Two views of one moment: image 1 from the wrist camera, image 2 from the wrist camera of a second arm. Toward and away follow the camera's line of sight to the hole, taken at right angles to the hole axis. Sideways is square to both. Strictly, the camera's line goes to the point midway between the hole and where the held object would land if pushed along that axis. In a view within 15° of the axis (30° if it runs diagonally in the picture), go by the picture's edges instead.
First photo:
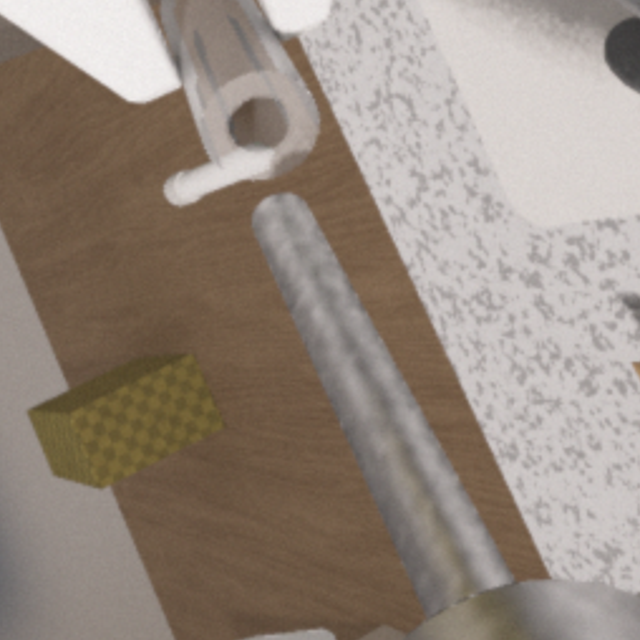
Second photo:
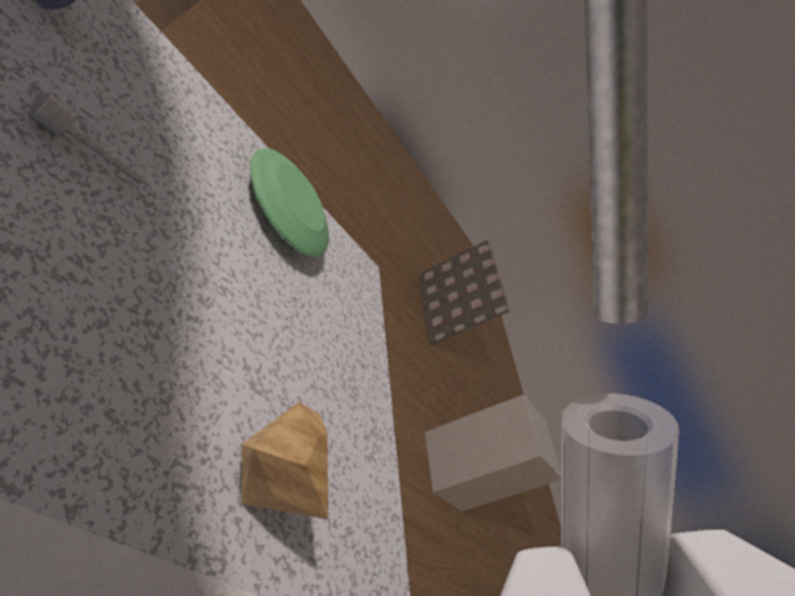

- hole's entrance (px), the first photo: (260, 126)
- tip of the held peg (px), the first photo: (281, 219)
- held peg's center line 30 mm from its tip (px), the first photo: (443, 544)
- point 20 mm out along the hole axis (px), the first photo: (323, 261)
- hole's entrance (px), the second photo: (618, 421)
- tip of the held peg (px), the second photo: (620, 314)
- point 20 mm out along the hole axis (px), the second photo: (627, 170)
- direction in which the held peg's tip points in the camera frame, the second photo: [0.13, 0.94, 0.30]
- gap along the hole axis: 7.8 mm
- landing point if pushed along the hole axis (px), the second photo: (617, 398)
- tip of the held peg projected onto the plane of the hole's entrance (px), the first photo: (260, 171)
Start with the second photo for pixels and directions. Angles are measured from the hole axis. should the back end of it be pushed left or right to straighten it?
right
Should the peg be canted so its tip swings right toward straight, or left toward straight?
Left
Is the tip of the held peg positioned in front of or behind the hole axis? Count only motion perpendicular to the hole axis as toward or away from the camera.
behind
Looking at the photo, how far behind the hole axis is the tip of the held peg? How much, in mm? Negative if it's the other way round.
3.6
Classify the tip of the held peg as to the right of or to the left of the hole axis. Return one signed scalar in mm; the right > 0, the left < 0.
-0.1
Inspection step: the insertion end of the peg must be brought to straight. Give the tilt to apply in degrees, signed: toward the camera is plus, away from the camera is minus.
-2°
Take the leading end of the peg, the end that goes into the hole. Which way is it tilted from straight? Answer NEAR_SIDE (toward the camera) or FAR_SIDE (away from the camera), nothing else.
NEAR_SIDE
